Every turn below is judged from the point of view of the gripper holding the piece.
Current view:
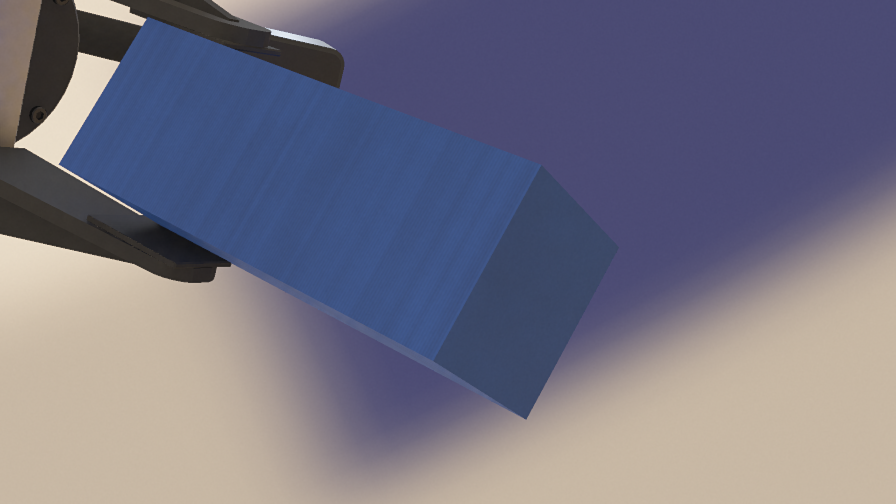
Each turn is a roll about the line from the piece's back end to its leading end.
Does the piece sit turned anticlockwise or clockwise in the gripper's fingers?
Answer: anticlockwise
